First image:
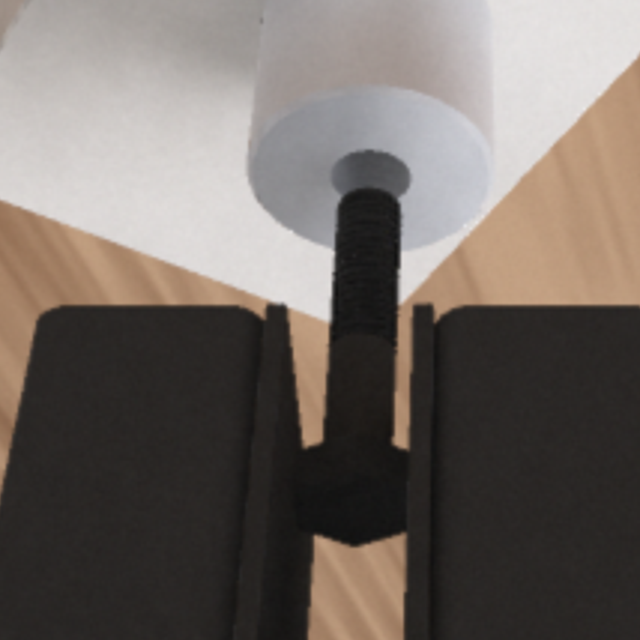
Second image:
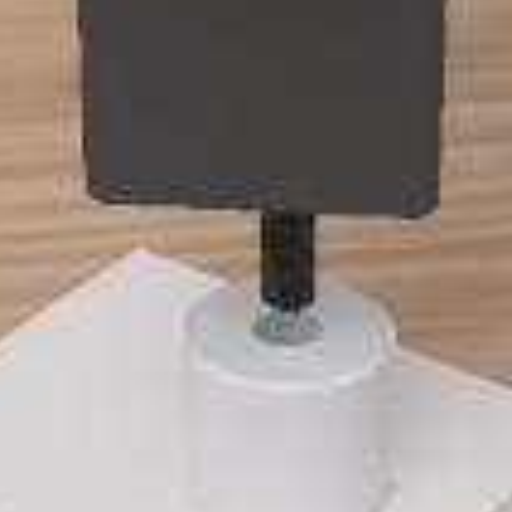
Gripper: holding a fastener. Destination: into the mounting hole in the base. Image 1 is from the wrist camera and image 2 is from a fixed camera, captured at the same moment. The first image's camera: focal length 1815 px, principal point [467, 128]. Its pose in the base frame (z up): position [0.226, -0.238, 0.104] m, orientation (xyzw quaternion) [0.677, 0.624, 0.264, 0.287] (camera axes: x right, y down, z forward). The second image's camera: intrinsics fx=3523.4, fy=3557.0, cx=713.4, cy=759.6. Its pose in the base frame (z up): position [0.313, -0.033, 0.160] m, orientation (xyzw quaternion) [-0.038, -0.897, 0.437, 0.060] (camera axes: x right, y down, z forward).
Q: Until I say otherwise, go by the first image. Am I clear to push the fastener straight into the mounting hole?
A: Yes. It's lined up and straight, so guide it straight in.

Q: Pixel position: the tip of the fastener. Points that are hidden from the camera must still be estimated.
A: [369, 207]

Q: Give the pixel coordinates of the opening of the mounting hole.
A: [370, 177]

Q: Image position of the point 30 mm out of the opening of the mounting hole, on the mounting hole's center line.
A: [348, 618]

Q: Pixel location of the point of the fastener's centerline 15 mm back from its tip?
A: [359, 411]

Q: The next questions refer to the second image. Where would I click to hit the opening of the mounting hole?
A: [287, 328]

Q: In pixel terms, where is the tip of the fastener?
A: [288, 298]

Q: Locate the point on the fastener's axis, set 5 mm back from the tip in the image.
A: [288, 235]

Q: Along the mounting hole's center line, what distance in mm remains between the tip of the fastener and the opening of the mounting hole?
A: 2 mm

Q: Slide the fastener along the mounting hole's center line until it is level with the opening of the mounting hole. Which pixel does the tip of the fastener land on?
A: [288, 328]

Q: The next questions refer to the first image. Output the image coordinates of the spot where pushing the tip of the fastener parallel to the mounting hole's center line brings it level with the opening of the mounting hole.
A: [371, 177]
